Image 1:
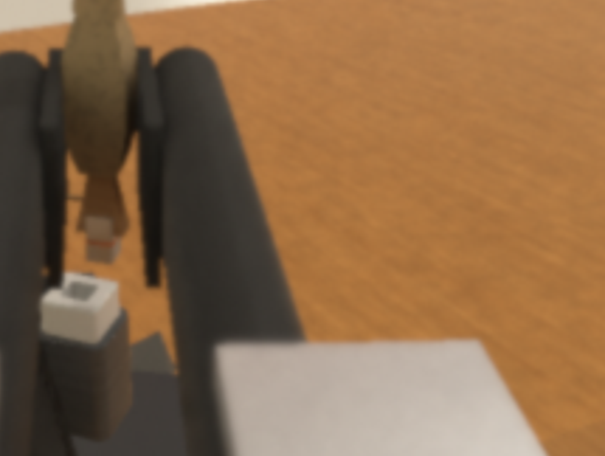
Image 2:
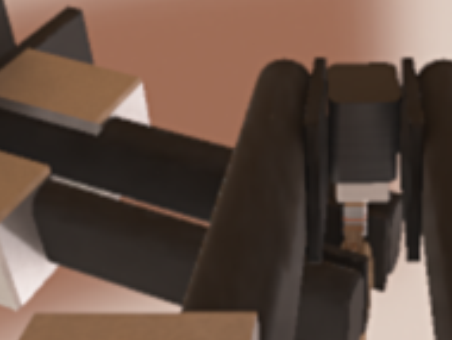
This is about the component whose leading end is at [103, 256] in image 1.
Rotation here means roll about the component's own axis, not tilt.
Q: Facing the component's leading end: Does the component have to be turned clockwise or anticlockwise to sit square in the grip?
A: clockwise
